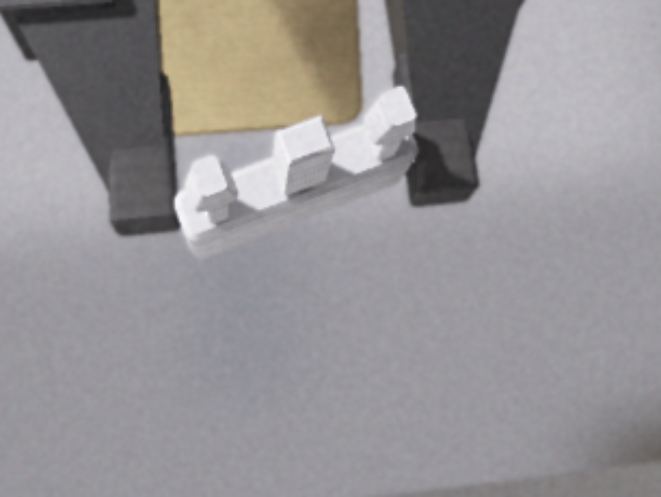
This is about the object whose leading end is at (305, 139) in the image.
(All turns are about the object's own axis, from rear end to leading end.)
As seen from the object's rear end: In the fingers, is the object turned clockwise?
Yes
